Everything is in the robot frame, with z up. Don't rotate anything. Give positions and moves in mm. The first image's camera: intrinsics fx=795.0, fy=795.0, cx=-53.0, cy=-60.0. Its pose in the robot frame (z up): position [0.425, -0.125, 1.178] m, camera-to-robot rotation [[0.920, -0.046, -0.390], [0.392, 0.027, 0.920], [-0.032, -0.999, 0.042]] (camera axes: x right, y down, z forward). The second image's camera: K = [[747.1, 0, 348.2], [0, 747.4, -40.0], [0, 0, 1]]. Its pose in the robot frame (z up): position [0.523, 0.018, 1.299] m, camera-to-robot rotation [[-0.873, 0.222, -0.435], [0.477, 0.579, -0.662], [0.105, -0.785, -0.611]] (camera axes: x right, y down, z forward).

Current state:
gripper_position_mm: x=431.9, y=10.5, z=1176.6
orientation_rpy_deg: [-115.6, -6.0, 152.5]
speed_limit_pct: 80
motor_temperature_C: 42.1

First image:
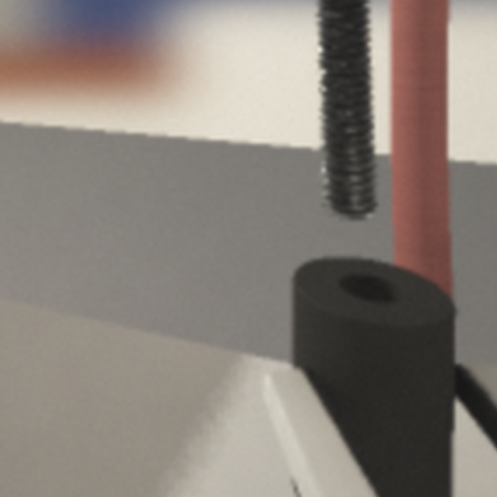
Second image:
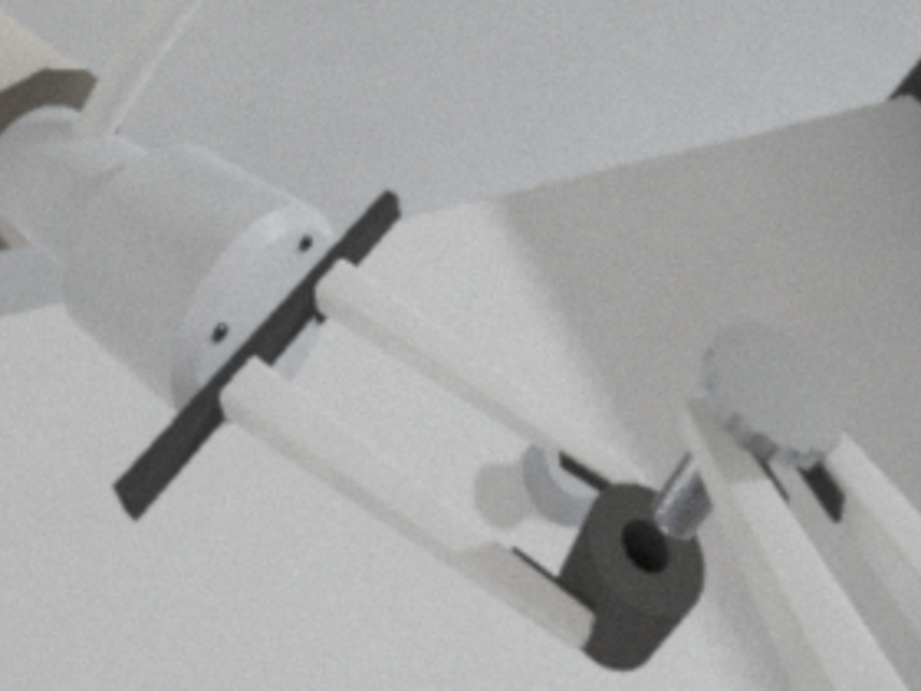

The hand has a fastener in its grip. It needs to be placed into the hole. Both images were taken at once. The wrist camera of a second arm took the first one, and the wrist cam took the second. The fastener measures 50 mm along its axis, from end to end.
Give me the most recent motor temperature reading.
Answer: 42.1 C
